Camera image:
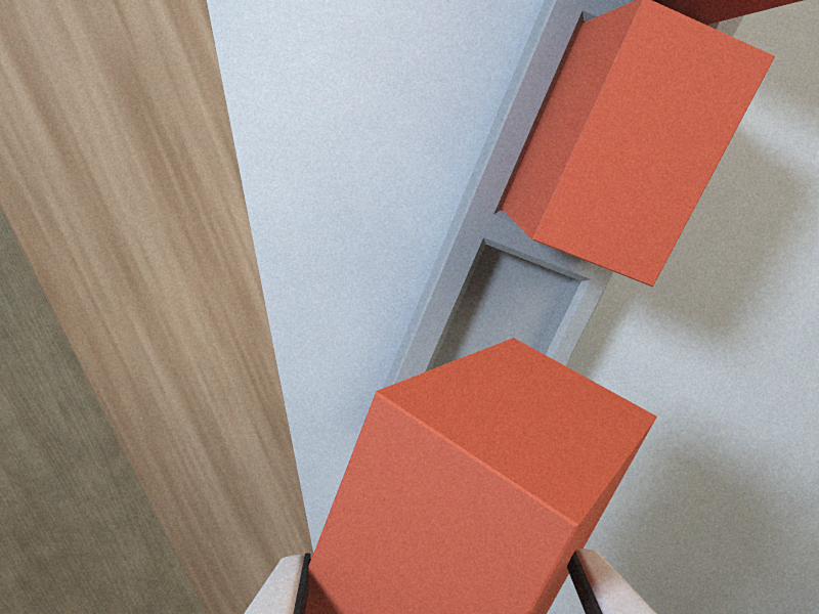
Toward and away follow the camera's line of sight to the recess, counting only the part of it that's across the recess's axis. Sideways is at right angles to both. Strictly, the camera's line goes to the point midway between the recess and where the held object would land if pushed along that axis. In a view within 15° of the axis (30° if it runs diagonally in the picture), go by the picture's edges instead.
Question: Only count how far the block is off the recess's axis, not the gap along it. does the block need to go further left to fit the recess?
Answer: no
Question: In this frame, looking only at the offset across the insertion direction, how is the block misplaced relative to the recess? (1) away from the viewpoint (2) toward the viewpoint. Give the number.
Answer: 1
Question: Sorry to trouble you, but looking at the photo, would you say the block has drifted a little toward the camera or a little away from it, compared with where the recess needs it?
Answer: away
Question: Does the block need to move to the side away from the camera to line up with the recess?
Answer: No
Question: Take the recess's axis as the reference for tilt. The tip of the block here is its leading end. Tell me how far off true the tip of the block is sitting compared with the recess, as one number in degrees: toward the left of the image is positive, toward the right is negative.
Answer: -25.5°
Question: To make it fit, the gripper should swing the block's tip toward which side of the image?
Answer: Left
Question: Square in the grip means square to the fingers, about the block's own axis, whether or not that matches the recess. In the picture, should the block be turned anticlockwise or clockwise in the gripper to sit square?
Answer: anticlockwise
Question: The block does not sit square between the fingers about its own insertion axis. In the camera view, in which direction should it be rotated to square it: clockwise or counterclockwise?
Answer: Counterclockwise
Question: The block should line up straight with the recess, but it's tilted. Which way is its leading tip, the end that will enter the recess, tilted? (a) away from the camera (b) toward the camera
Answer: a
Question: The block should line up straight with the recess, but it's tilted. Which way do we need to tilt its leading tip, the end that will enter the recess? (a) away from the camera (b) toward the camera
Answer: b
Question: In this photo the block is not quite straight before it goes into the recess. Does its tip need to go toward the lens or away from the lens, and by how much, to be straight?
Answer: Toward the lens, 22.3°
